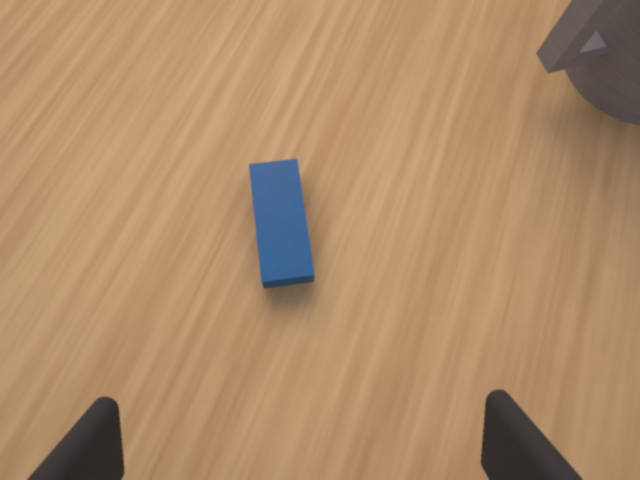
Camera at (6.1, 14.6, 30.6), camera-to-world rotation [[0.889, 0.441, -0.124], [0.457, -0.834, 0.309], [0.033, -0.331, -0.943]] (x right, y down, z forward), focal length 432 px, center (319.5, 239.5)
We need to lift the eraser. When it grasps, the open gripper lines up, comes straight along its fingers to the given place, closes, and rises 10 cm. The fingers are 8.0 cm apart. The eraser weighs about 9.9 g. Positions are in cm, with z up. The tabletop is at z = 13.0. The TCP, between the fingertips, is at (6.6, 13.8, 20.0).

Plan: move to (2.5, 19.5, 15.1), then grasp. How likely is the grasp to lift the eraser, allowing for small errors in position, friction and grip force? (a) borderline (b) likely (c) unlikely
c
